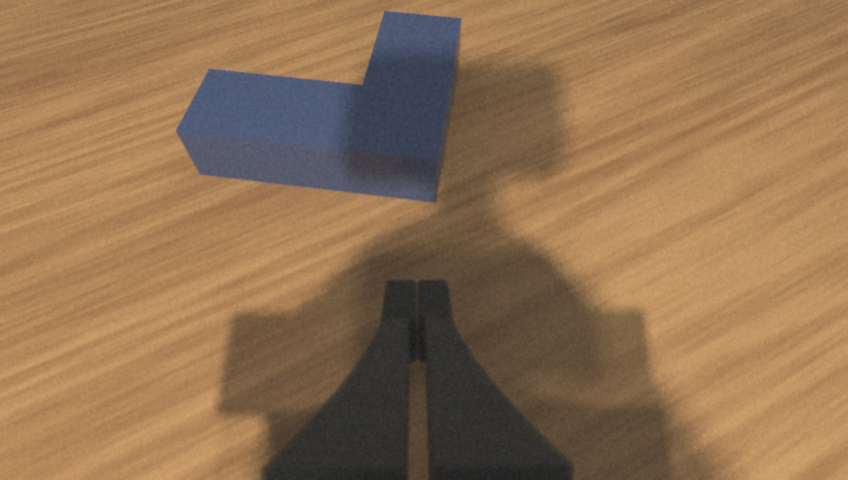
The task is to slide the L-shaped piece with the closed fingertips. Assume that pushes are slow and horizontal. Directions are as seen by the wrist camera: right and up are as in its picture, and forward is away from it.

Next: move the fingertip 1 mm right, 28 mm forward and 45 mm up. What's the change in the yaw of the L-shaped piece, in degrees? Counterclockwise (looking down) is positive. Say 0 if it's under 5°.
18
